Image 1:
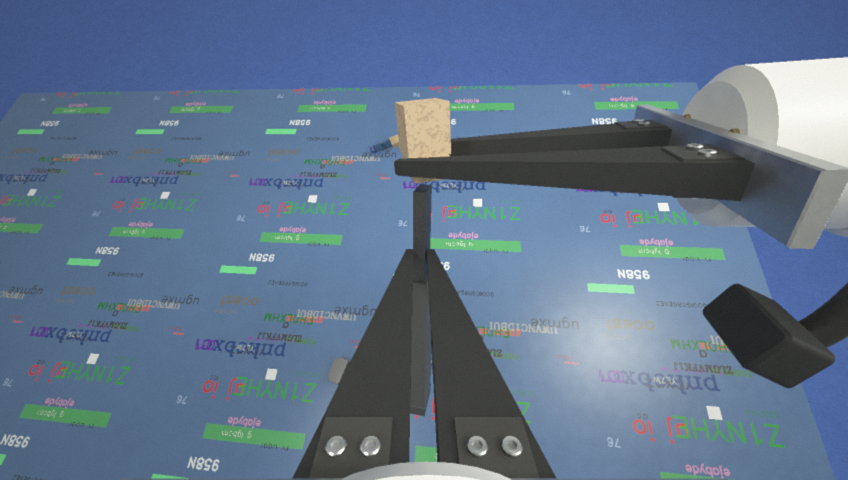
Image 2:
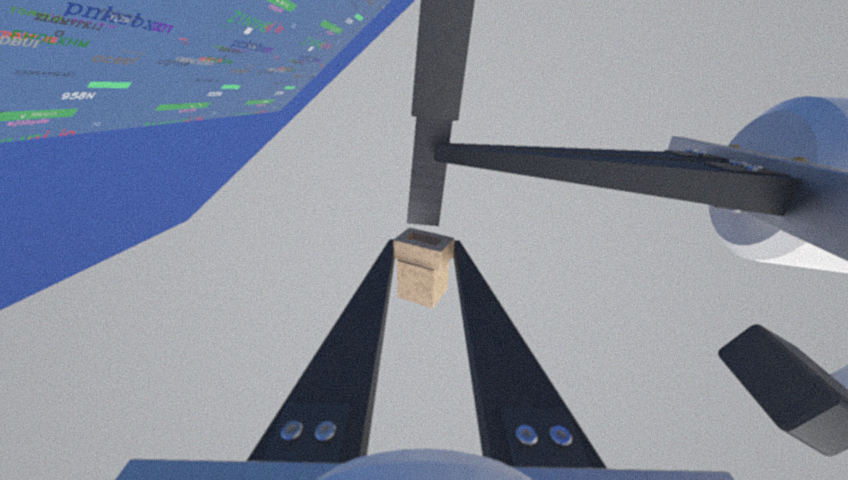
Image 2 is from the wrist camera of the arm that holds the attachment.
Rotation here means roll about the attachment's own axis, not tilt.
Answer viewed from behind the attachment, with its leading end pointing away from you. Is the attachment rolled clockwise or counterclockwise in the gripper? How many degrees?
Counterclockwise, 27°
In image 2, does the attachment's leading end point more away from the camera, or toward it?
Toward
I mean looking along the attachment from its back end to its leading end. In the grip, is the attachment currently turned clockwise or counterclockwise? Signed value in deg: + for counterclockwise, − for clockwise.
27
